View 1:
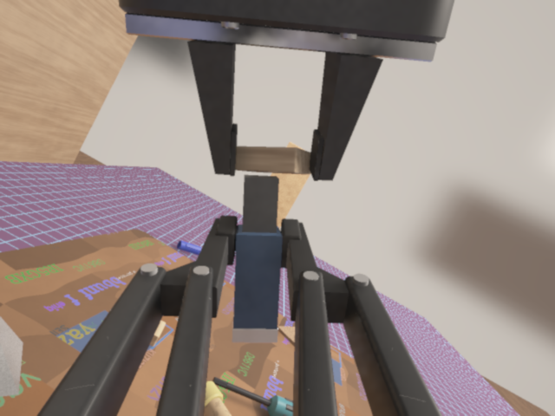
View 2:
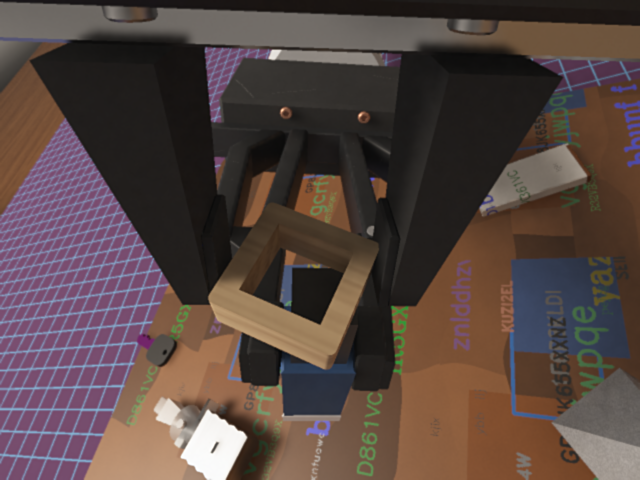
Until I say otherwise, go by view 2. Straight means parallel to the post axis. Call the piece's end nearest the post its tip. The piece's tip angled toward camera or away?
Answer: away
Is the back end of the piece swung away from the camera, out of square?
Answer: No
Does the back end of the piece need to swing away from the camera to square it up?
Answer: Yes
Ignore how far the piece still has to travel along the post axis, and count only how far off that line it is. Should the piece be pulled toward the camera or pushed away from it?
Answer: pushed
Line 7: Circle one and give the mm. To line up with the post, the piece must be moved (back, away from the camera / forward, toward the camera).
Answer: Back, away from the camera, 1 mm
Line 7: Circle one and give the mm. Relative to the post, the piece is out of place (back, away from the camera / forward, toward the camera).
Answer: Forward, toward the camera, 1 mm
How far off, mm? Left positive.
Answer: 5 mm
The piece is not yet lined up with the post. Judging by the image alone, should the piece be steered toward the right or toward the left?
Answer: Toward the right
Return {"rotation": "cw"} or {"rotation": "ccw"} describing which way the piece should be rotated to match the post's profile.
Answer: {"rotation": "ccw"}
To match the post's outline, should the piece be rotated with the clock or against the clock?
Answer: against
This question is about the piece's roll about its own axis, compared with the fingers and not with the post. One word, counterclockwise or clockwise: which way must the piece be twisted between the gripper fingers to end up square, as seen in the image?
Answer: counterclockwise
